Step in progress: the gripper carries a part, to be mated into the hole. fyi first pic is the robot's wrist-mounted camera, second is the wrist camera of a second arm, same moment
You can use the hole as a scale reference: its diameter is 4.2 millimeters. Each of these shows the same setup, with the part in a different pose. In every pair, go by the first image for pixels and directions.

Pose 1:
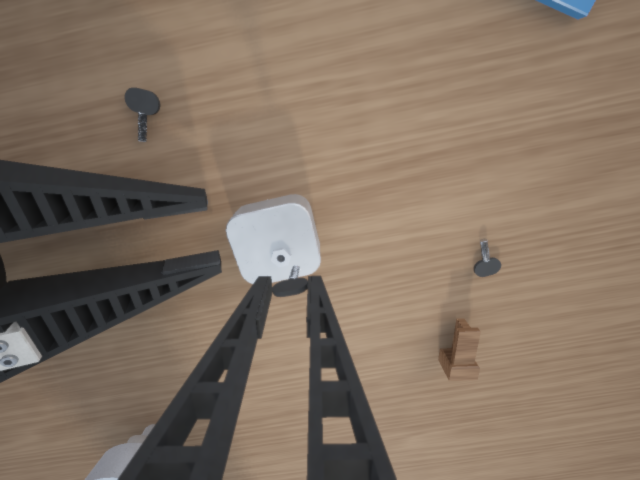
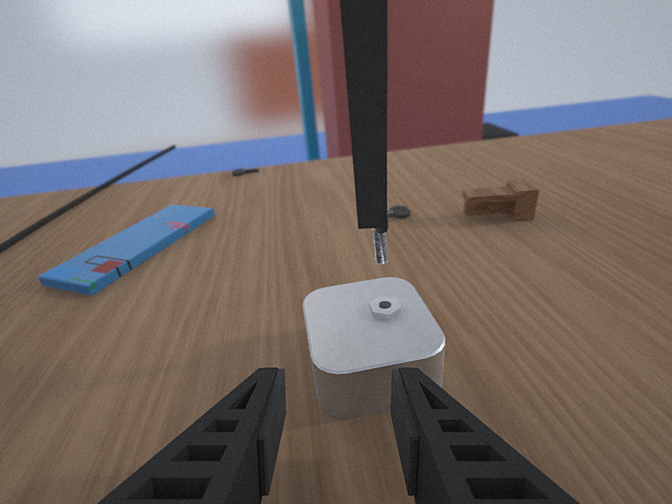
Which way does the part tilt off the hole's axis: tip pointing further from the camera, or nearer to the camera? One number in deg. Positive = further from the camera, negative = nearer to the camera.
+1.8
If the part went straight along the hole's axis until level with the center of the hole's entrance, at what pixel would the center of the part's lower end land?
(297, 258)

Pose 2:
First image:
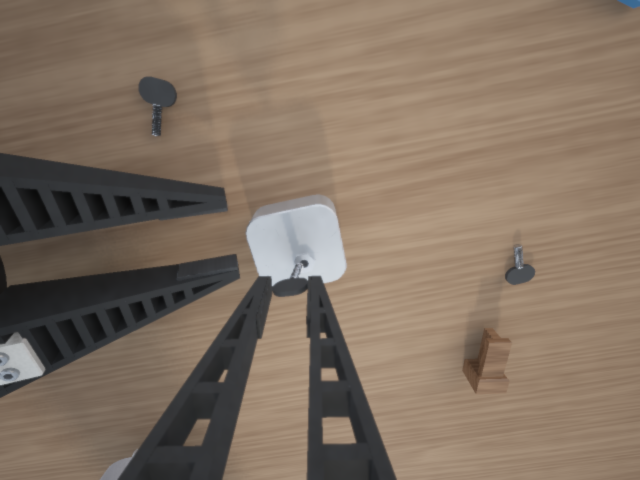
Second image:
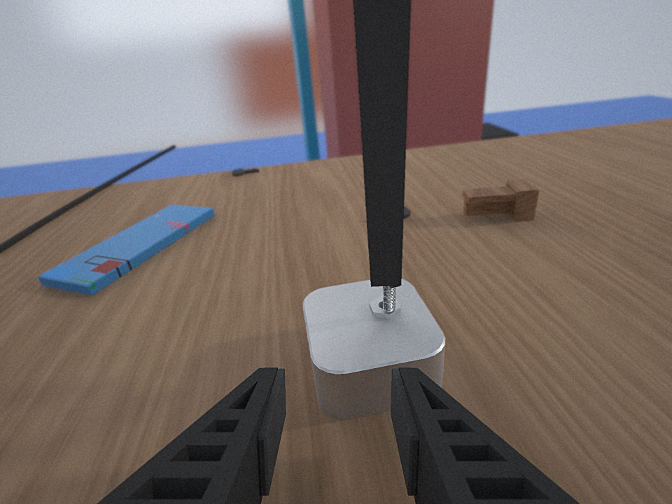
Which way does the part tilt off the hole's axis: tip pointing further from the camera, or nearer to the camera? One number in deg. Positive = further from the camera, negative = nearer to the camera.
-1.6
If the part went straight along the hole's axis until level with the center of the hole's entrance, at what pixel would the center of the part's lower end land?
(299, 266)

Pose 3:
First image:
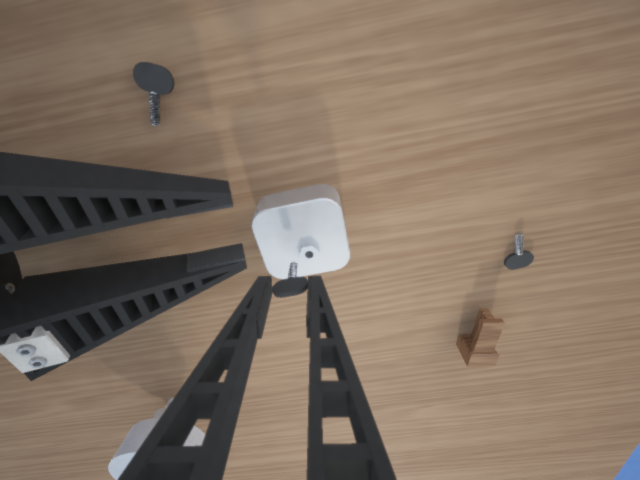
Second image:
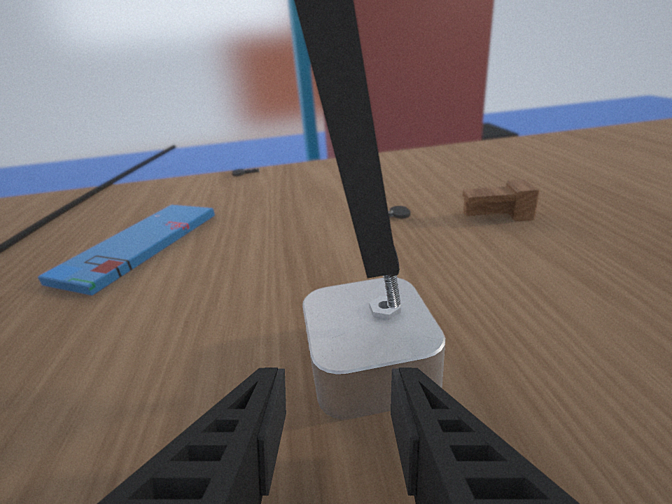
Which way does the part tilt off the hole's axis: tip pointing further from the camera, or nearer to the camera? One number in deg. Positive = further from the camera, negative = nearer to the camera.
+5.7
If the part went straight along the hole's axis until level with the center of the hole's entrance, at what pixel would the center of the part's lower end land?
(294, 258)
